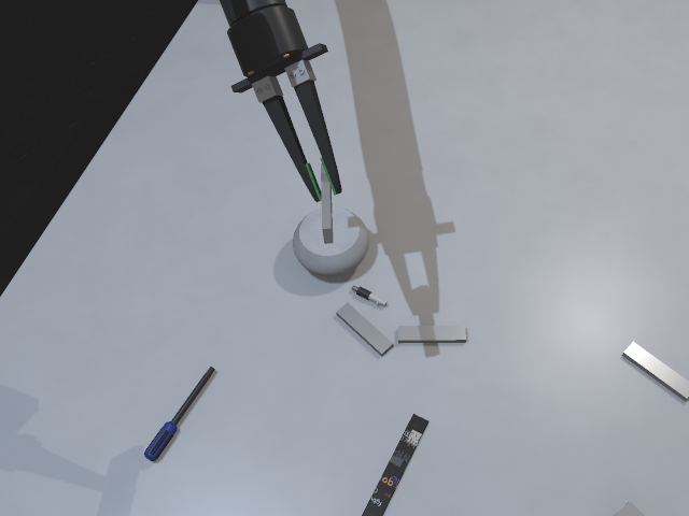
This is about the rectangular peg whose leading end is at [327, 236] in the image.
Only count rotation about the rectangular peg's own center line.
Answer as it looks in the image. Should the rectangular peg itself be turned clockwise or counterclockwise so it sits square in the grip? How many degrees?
Counterclockwise, 23 deg
